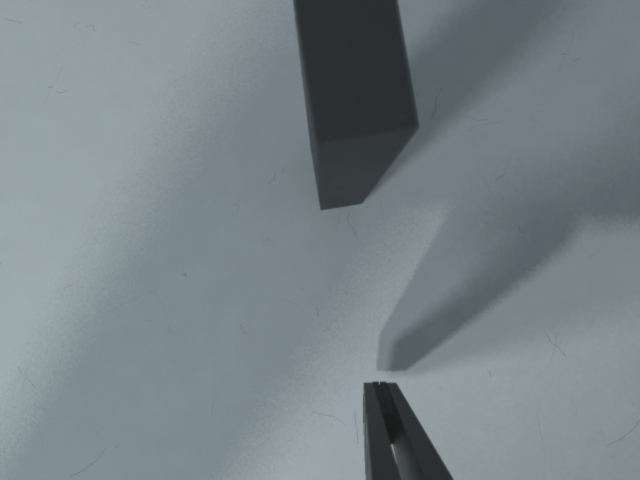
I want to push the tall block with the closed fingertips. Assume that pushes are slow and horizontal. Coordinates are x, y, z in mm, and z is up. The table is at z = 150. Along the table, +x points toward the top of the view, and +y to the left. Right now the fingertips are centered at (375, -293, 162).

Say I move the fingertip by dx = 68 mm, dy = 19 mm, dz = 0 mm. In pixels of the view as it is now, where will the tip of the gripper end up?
(323, 197)

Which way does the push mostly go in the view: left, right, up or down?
up

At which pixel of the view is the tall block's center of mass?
(341, 142)

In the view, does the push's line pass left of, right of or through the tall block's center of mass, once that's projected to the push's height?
Left of it

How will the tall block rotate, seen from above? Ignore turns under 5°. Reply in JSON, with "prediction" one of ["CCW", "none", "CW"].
{"prediction": "CW"}
